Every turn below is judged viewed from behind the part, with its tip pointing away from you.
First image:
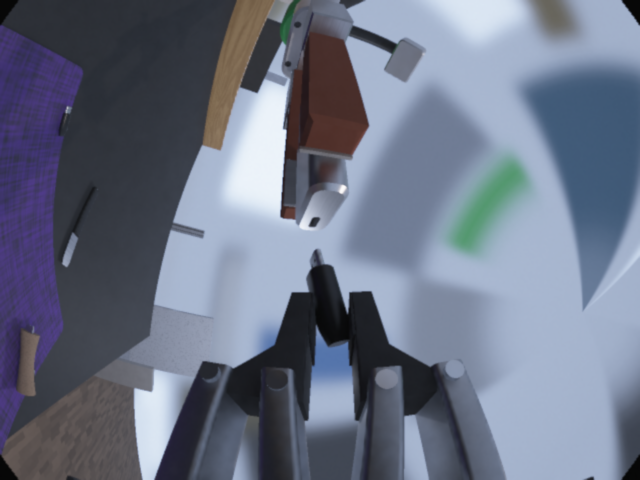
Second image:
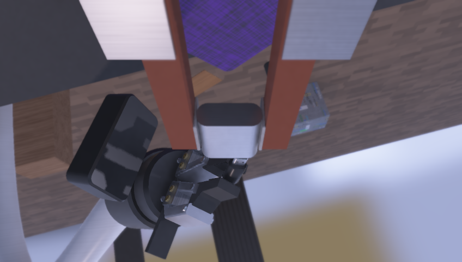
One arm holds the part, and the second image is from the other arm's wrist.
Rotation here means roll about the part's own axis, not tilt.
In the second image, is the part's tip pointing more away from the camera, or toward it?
toward

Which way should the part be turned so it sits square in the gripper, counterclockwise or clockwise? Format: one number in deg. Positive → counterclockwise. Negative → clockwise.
+20
